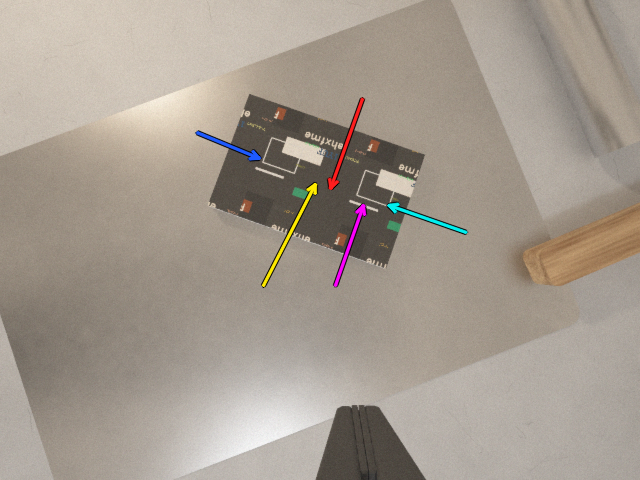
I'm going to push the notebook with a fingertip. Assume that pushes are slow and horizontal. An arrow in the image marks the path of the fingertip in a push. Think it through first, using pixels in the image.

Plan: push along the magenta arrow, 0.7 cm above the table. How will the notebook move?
Center of mass: [316, 181]
Path: [335, 285] to [363, 205]
Looking along the push, its line passes 3.7 cm right of the center of mass.
Pushing on the right turns it counterclockwise.
Answer: It slides, and turns counterclockwise by about 20° (seen from above).
